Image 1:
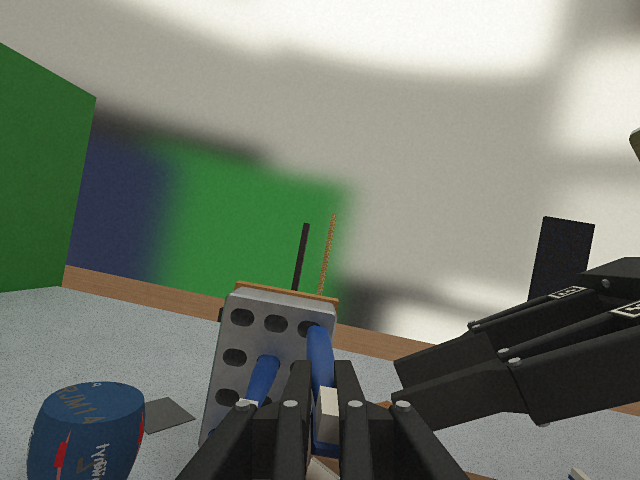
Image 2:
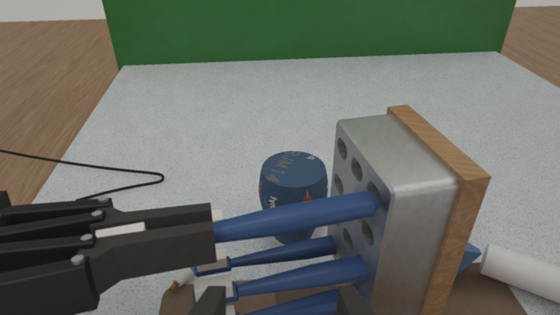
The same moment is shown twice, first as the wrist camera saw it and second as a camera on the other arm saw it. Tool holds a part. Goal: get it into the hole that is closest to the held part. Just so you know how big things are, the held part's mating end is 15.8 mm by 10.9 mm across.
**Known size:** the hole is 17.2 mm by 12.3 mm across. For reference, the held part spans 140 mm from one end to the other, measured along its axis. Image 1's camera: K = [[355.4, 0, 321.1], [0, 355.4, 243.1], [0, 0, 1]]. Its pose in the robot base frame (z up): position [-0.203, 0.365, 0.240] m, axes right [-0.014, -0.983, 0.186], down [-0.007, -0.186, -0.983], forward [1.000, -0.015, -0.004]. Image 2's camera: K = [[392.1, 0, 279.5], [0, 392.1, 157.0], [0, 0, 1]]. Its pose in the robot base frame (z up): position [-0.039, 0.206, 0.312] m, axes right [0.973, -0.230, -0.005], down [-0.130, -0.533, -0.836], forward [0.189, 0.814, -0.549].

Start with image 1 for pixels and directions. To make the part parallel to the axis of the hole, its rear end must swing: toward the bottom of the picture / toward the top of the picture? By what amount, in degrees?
up, 1°

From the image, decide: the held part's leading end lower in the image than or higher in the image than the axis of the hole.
lower

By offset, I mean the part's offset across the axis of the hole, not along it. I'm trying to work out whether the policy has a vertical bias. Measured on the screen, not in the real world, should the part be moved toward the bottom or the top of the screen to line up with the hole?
Top

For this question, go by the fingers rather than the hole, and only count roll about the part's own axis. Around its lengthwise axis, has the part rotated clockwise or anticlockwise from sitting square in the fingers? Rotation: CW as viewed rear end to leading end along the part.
clockwise

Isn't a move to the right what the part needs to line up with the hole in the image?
No

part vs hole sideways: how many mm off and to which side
6.1 mm, right

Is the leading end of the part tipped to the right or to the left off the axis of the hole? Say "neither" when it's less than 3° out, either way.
neither
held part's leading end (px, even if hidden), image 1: (317, 332)
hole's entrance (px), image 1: (309, 329)
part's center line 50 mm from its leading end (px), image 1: (320, 356)
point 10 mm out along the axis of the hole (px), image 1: (308, 333)
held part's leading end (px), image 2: (374, 202)
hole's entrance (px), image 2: (373, 194)
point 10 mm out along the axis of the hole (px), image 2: (356, 197)
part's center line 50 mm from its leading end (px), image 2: (284, 219)
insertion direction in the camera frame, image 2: [0.97, -0.13, 0.19]
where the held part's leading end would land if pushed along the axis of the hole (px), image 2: (378, 201)
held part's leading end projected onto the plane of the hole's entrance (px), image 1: (317, 331)
